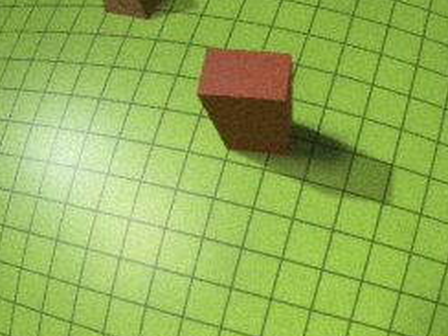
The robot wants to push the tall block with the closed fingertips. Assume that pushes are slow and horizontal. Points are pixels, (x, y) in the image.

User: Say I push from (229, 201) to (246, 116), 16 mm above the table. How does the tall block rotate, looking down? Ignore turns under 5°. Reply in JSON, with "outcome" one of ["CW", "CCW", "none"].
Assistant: {"outcome": "CW"}
